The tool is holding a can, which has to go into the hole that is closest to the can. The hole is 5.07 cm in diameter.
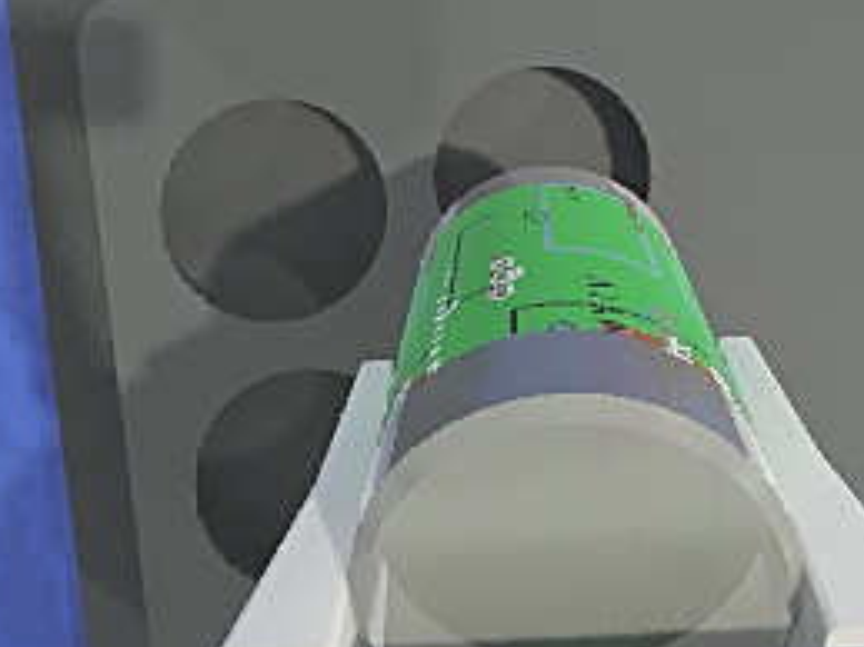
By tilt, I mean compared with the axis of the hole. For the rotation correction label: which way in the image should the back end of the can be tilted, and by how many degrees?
Right, 6°
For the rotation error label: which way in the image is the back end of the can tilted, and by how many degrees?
Left, 6°
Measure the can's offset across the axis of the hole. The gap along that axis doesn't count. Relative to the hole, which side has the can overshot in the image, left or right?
Left
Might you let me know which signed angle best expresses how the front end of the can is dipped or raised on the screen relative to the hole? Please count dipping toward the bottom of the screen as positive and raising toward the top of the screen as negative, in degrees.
-13°
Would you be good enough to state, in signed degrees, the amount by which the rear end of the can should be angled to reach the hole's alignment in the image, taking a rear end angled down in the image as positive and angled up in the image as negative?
-13°
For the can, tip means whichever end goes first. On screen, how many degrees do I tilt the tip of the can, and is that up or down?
13°, down
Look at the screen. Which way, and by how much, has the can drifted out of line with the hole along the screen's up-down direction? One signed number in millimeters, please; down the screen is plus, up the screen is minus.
+16.8 mm
